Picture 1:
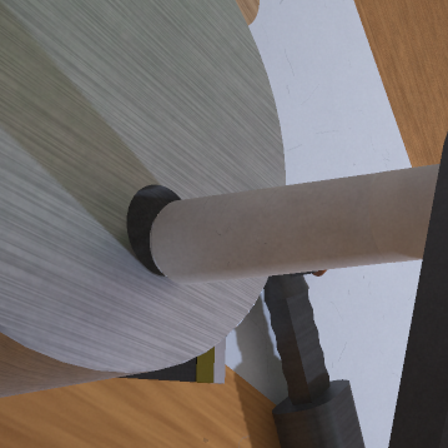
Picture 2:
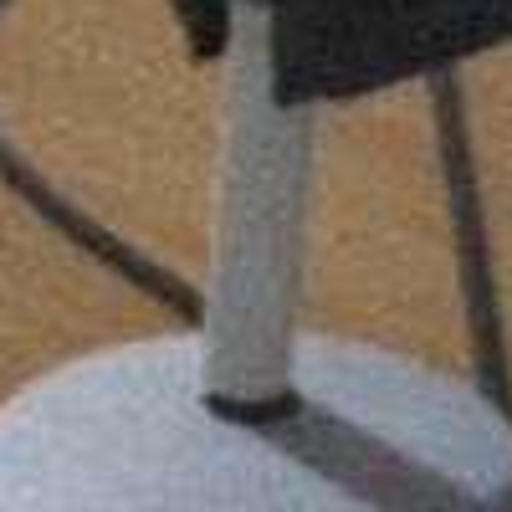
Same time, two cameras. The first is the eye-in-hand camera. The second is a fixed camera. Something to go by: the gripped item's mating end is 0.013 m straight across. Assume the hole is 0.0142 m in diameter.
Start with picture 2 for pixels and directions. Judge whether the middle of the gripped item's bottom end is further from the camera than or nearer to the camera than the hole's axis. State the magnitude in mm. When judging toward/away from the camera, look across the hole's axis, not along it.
further, 2 mm
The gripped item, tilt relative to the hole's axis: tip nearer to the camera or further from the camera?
nearer
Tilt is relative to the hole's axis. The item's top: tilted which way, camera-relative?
Away from the camera.
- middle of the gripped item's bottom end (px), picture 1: (180, 242)
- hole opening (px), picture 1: (163, 230)
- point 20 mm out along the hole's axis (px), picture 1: (284, 205)
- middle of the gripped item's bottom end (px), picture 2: (245, 382)
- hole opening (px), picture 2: (251, 400)
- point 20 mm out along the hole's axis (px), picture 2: (252, 279)
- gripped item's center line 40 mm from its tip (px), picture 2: (268, 127)
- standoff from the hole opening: 2 mm
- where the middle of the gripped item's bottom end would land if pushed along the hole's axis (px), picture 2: (245, 392)
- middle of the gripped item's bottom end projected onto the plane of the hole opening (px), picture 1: (170, 244)
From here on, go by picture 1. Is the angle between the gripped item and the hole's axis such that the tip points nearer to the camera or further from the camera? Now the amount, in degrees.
further, 4 deg
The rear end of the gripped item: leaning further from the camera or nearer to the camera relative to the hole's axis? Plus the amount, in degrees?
nearer, 4 deg
